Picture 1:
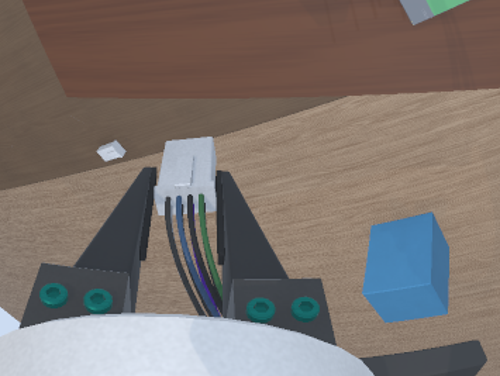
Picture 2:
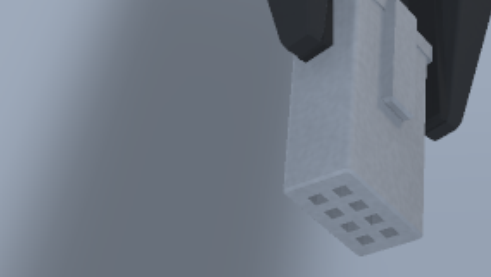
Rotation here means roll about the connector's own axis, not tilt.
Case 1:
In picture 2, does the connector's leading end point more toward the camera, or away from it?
toward

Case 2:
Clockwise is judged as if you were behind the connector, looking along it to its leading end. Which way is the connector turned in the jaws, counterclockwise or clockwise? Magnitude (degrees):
counterclockwise, 11.6°
